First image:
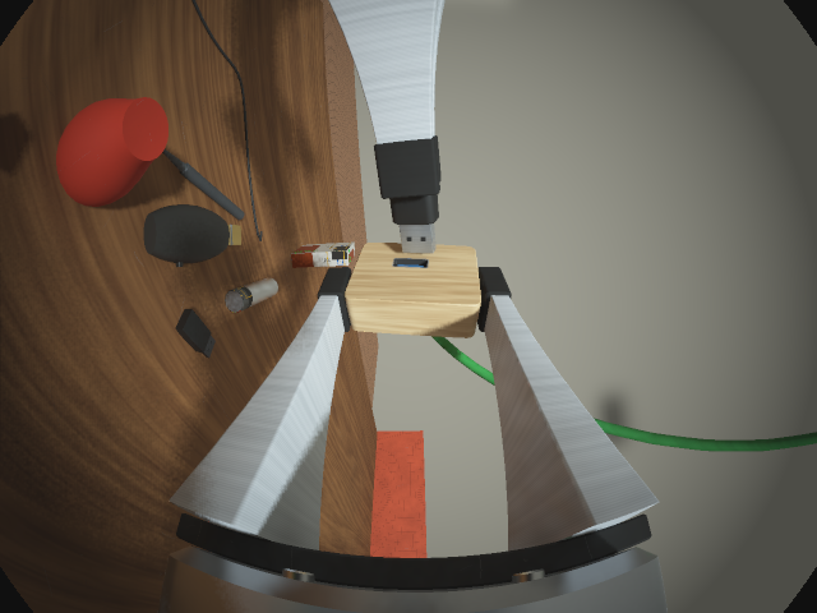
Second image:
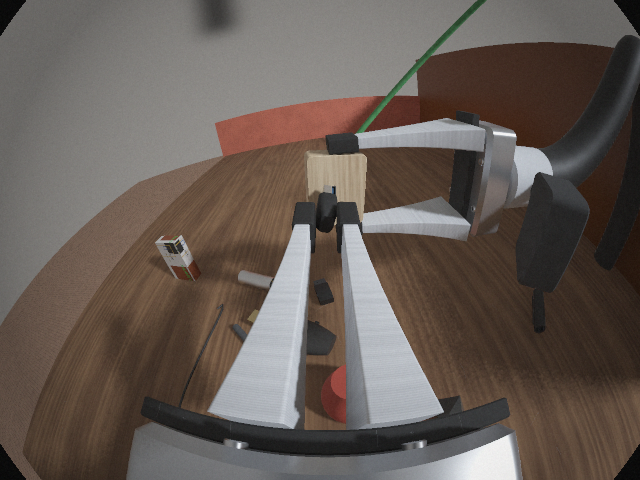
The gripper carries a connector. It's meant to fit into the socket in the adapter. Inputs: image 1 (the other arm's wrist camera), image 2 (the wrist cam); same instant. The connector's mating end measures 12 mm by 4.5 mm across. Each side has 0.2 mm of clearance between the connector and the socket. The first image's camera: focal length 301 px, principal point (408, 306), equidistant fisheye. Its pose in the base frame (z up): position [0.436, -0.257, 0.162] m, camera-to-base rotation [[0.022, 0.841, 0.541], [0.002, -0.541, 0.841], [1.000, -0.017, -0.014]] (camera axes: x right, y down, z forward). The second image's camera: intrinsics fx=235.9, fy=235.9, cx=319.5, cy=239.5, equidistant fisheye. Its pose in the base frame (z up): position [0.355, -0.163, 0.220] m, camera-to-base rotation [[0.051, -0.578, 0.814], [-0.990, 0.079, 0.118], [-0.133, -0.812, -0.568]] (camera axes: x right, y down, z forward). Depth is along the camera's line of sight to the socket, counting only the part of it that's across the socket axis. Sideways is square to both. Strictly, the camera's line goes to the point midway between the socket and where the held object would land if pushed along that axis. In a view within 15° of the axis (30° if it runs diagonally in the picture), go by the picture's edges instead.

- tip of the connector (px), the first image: (419, 250)
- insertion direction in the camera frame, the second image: [-0.15, -0.55, 0.82]
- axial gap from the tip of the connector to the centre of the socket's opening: 3.0 mm
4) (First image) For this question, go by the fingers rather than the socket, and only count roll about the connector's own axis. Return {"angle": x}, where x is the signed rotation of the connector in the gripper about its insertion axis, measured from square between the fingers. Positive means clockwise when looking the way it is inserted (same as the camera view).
{"angle": 11}
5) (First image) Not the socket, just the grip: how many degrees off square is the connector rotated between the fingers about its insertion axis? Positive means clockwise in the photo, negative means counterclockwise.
11°
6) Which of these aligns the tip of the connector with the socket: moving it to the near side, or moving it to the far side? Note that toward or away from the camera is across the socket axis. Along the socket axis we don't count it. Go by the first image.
near side
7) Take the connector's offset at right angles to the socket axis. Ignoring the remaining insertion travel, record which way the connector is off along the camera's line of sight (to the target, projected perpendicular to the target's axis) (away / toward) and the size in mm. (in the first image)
Away, 3.4 mm
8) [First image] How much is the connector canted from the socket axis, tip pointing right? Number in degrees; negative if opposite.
5
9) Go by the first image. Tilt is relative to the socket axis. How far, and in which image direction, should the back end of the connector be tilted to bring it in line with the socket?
5° to the right
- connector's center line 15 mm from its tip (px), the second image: (326, 208)
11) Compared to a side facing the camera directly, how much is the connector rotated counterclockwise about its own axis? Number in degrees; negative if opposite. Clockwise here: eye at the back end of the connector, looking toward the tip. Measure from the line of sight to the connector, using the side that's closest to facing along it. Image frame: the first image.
-18
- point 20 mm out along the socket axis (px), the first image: (409, 214)
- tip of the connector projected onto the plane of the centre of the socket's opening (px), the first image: (419, 257)
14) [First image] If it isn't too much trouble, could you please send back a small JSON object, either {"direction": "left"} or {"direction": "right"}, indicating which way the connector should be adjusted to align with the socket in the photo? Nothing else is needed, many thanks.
{"direction": "left"}
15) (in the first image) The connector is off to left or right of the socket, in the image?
Right
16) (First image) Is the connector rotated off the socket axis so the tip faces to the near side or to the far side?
near side
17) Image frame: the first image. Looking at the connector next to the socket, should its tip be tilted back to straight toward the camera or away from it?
Its tip should be tilted back away from the camera.
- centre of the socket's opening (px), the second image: (331, 196)
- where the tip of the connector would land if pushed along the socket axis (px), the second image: (325, 192)
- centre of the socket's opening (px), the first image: (410, 262)
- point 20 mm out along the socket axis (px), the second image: (338, 211)
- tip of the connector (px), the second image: (325, 194)
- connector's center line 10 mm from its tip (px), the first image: (416, 225)
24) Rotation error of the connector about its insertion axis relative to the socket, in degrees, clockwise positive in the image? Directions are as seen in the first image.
+11
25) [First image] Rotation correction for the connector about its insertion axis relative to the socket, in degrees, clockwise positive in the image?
-11
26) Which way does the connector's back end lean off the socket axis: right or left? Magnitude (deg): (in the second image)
left, 11°
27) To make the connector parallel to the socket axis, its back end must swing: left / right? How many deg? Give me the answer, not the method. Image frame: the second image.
right, 11°
